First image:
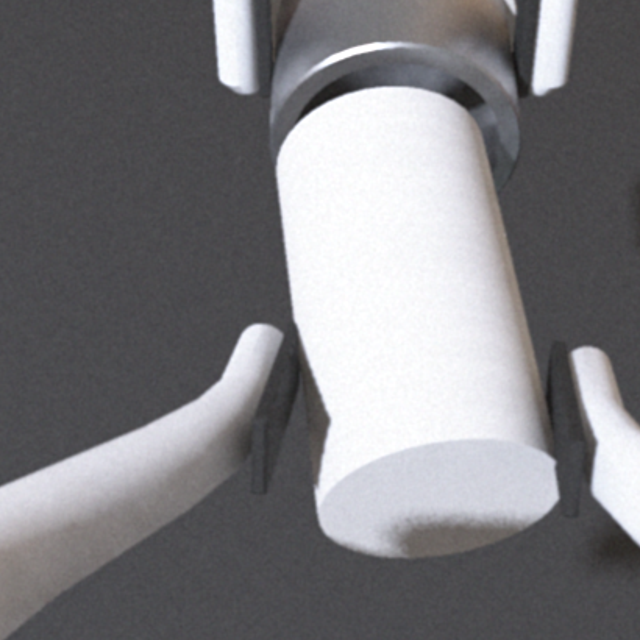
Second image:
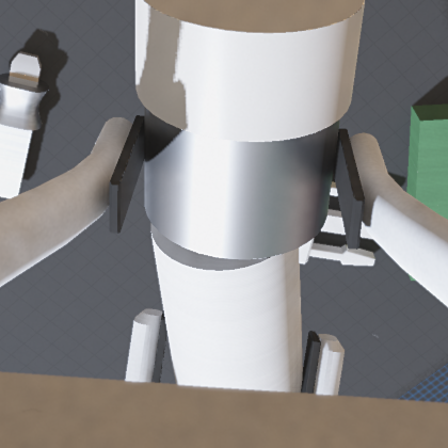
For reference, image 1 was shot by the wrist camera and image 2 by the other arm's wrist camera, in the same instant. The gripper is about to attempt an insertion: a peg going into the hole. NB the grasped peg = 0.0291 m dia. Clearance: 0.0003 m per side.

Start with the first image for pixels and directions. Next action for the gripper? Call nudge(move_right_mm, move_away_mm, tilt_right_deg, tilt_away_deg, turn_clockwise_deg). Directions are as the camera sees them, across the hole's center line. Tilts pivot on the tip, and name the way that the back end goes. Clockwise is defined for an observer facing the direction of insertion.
nudge(2.2, 0.4, -6, -6, 0)
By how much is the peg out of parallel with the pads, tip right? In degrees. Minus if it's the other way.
-12
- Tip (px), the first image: [380, 164]
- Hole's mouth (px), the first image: [395, 148]
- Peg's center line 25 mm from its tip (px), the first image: [406, 307]
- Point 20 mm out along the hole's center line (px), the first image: [399, 250]
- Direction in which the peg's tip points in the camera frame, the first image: [-0.13, -0.84, 0.53]
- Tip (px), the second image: [224, 219]
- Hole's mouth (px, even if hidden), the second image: [236, 204]
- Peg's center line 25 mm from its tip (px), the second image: [232, 308]
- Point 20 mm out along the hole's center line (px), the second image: [230, 283]
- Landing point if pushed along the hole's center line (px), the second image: [224, 204]
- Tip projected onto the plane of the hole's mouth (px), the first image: [380, 146]
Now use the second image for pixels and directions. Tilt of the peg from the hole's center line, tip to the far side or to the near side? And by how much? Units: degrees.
5° to the near side
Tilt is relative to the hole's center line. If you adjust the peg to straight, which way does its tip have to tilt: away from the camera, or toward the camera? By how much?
Away from the camera, 5 degrees
